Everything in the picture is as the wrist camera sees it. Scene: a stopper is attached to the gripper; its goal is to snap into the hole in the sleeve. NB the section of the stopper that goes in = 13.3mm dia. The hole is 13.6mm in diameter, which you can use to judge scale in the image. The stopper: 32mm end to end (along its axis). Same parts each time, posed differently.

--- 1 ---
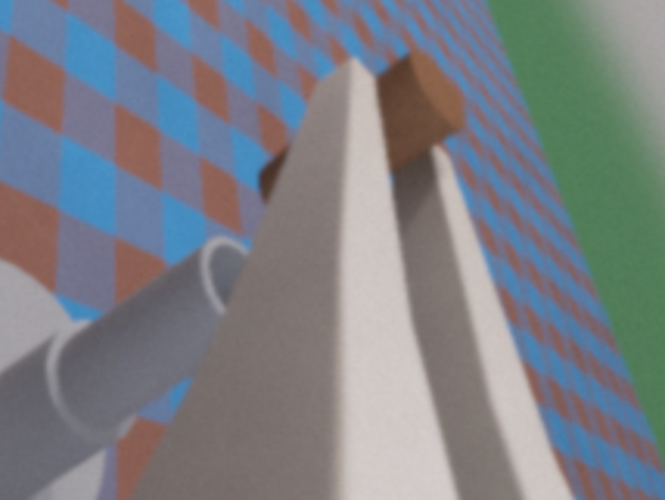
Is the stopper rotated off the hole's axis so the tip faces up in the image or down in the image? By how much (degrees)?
0°
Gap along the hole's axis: 17.3 mm

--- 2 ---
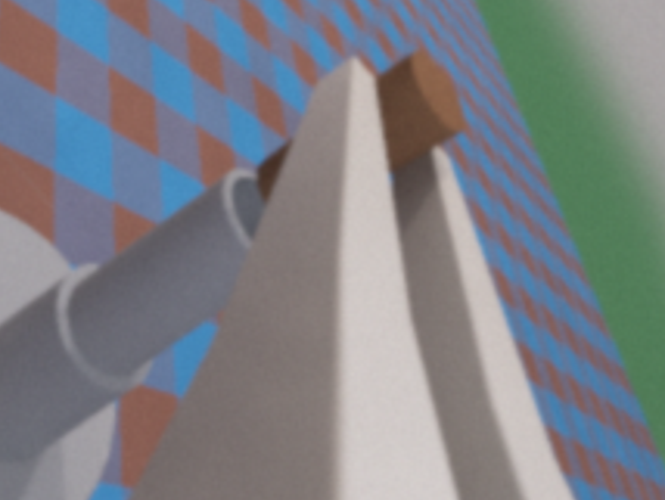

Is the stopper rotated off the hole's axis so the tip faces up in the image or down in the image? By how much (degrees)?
Up, 3°
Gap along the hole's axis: 2.4 mm

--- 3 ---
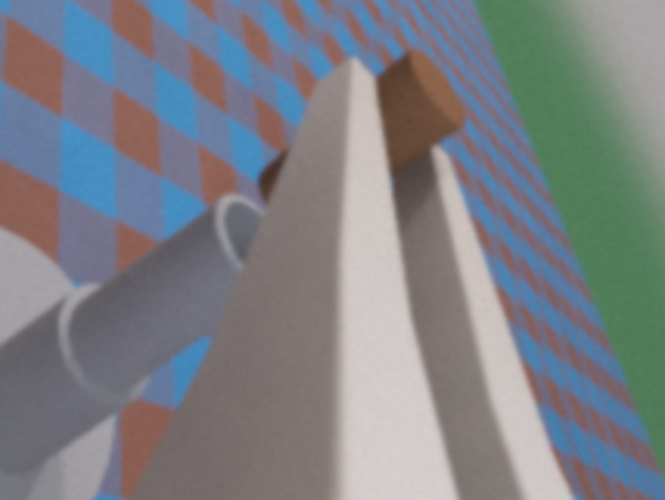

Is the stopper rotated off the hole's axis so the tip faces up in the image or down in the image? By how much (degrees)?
0°
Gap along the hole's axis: 10.0 mm

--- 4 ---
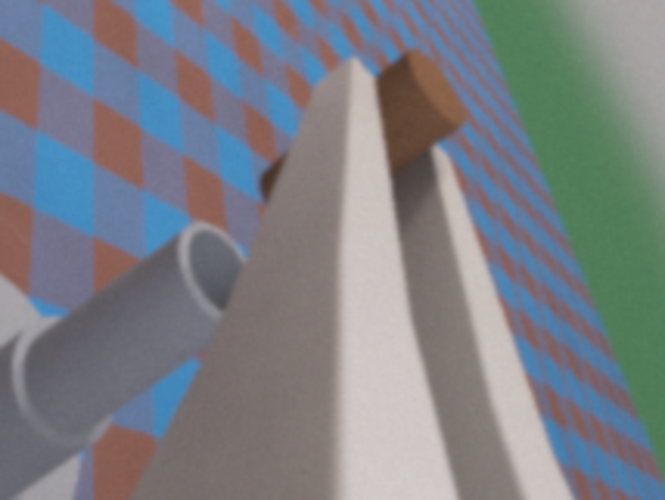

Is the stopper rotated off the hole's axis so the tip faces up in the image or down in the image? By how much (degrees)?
Down, 1°
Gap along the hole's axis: 11.6 mm

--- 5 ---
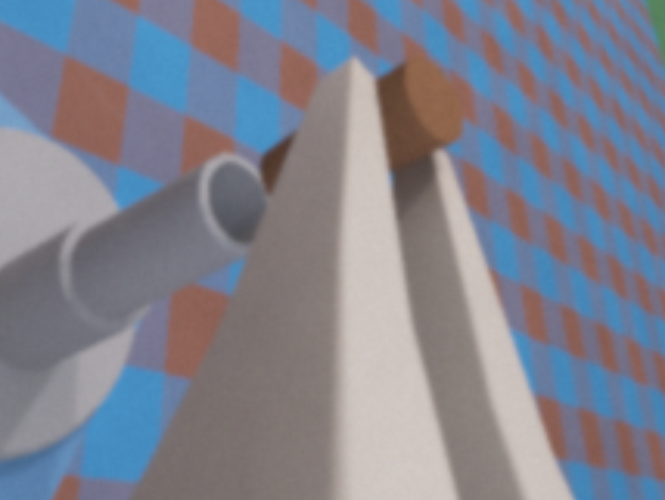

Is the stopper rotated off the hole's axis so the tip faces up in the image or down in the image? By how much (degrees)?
0°
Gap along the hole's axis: 8.1 mm

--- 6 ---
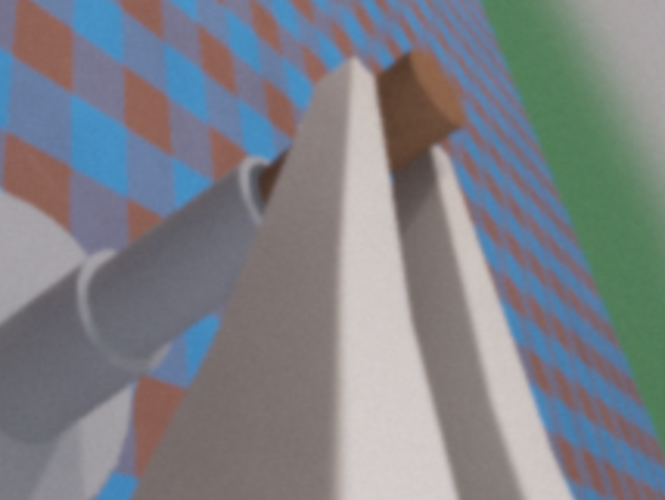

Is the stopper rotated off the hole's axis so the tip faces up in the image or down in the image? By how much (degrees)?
0°
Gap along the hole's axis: 0.8 mm

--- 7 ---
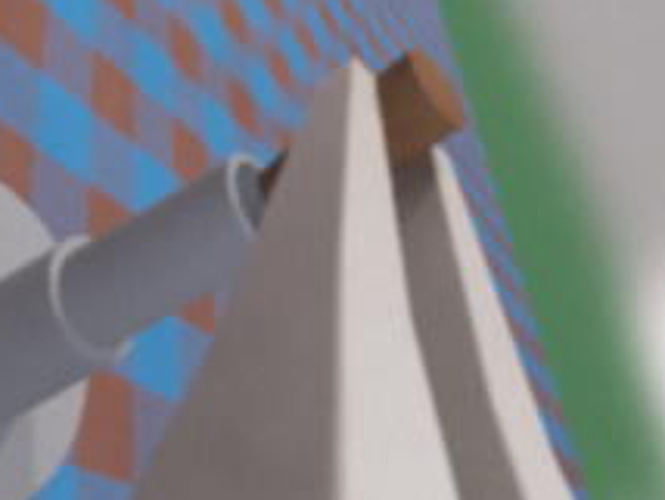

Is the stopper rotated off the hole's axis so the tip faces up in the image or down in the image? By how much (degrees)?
Down, 5°
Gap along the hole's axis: 2.5 mm

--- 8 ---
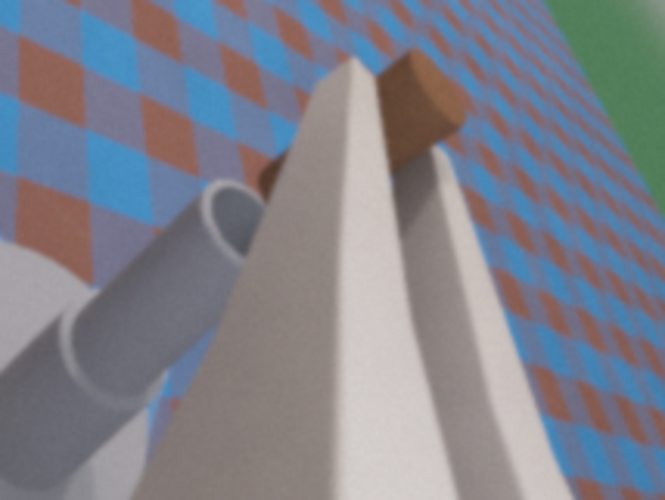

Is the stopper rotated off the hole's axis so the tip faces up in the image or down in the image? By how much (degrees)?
Up, 7°
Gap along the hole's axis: 5.0 mm
